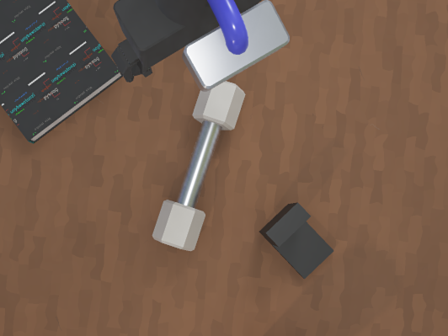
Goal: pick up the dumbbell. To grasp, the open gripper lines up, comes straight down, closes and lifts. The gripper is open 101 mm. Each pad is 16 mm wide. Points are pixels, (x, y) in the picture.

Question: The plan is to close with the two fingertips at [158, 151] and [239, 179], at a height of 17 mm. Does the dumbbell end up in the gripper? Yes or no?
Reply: Yes
